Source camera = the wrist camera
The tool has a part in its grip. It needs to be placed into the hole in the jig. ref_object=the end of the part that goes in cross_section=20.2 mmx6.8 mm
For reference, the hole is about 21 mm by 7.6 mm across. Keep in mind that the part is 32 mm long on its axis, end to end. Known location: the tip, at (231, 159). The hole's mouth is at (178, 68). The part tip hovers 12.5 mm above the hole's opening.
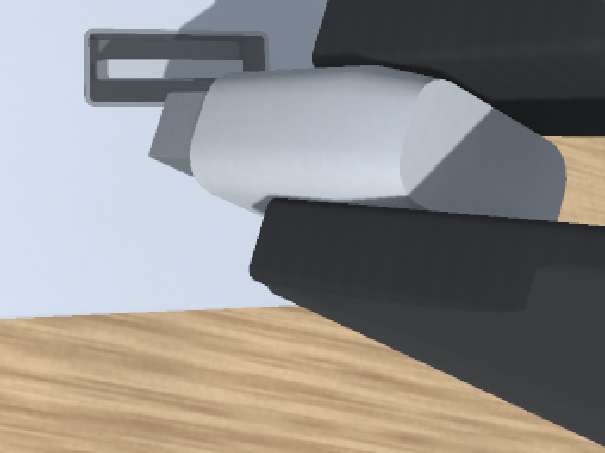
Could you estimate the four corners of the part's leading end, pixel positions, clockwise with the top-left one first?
(166, 92), (308, 162), (290, 222), (146, 156)
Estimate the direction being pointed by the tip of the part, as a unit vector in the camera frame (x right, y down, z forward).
[-0.52, 0.00, 0.85]
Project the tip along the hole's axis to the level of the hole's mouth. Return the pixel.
(188, 157)
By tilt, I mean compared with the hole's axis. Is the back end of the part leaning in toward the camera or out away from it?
away
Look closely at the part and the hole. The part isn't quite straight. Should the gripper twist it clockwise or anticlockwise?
anticlockwise
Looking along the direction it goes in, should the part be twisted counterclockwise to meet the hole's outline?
Yes.
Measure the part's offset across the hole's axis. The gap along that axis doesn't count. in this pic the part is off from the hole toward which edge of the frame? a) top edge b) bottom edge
b
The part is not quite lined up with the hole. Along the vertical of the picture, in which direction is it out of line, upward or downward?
Downward
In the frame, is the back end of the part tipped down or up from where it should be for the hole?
down
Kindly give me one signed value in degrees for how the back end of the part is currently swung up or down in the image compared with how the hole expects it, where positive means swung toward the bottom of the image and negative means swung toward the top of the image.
+2.0°
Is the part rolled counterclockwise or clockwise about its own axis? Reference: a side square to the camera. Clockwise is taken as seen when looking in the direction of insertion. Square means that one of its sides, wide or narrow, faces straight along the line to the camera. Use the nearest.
Clockwise
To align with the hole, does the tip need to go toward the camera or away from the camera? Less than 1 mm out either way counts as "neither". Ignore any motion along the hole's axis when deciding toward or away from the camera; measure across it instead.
neither
